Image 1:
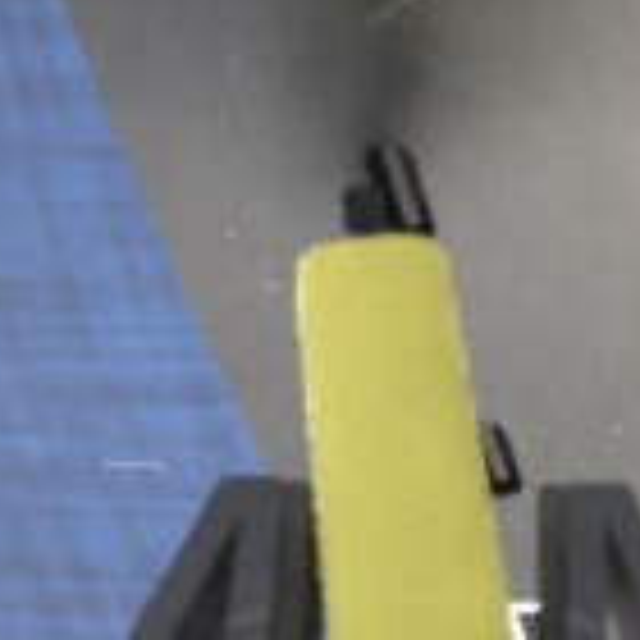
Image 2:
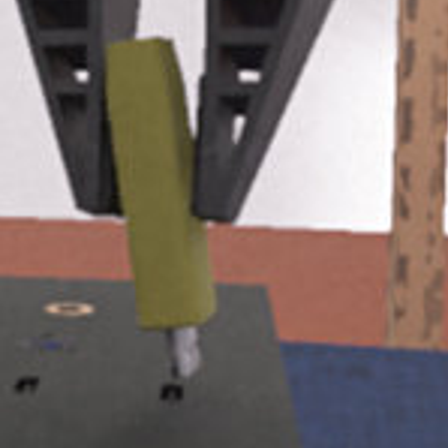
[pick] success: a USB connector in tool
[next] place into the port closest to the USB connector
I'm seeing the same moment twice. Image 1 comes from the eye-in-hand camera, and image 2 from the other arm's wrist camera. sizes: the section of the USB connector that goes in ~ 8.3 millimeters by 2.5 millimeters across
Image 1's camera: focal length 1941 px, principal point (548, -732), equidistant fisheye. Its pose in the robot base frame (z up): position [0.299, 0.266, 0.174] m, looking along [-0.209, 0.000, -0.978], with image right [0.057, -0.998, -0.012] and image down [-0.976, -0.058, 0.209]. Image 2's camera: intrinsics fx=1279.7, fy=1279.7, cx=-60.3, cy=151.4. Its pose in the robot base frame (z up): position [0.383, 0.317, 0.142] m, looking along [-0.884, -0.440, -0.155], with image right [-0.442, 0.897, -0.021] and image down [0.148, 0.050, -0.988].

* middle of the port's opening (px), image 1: (400, 195)
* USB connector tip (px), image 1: (364, 230)
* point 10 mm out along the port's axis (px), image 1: (390, 317)
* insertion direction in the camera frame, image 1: [0.00, -0.29, 0.96]
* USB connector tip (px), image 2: (186, 372)
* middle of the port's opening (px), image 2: (171, 392)
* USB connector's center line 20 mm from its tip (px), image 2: (165, 223)
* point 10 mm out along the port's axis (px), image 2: (172, 317)
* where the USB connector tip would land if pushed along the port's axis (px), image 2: (186, 392)
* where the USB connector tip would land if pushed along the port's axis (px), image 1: (368, 199)
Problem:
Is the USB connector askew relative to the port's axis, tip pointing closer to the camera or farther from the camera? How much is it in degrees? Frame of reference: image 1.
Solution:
0°
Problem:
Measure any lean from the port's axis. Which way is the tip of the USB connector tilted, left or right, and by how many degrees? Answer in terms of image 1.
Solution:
Left, 9 degrees
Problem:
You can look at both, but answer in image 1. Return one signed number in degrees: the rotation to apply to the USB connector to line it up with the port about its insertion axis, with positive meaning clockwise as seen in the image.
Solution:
-11
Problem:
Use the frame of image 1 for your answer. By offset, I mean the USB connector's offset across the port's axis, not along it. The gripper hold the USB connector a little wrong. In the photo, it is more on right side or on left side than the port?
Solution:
Left side
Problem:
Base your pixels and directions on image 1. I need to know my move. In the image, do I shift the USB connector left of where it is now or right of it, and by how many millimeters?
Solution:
Right of it, 1.9 mm
